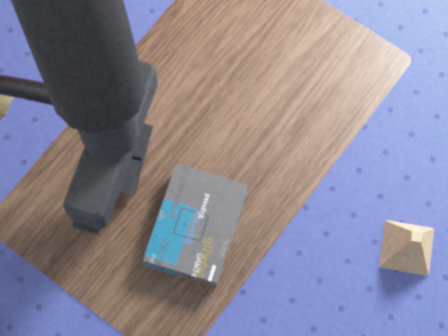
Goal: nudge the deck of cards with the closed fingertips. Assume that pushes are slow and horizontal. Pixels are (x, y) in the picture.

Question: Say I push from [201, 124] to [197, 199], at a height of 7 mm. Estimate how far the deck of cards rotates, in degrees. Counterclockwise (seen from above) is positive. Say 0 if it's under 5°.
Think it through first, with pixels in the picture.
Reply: In the picture, it goes mostly down.
The center of mass is at [196, 225].
The push's line passes through the center of mass.
Pushing down, through the center of mass, slides it with almost no turn.
Answer: 0
